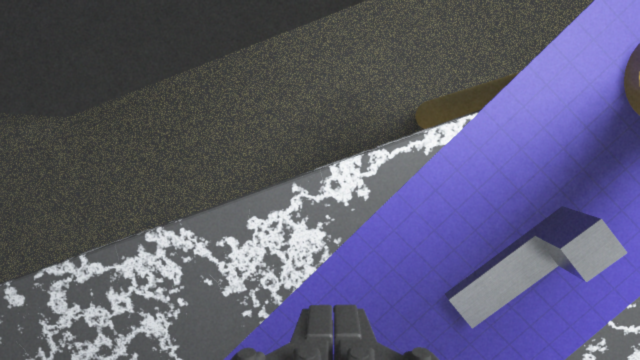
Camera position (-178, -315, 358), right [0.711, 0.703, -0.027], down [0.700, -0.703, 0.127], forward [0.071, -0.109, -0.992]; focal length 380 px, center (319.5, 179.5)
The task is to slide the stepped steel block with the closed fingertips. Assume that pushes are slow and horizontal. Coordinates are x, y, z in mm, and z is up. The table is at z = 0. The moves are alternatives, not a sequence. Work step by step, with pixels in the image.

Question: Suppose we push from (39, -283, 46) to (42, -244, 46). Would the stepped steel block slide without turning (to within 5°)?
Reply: Center of mass: (543, 257)
Path: (537, 285) to (576, 257)
The line of the push goes through the center of mass.
That leaves almost no lever to turn it.
Answer: Yes.

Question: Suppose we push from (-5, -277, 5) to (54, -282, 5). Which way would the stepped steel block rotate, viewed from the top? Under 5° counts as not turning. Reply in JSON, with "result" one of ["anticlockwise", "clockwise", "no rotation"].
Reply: Center of mass: (543, 257)
Path: (488, 232) to (525, 278)
Looking along the push, its line passes 22 mm right of the center of mass.
Pushing on the right turns it counterclockwise.
Answer: {"result": "anticlockwise"}

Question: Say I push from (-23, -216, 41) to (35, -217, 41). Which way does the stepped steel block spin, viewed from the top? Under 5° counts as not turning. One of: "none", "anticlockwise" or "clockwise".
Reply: Center of mass: (543, 257)
Path: (546, 178) to (591, 226)
Looking along the push, its line passes 43 mm left of the center of mass.
Pushing on the left turns it clockwise.
Answer: clockwise

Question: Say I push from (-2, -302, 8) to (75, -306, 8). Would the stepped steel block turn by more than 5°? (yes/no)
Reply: Center of mass: (543, 257)
Path: (471, 253) to (523, 311)
Looking along the push, its line passes 45 mm right of the center of mass.
Pushing on the right turns it counterclockwise.
Answer: yes

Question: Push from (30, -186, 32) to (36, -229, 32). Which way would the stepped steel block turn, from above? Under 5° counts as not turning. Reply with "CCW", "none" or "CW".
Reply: Center of mass: (543, 257)
Path: (608, 195) to (574, 234)
The line of the push goes through the center of mass.
That leaves almost no lever to turn it.
Answer: none
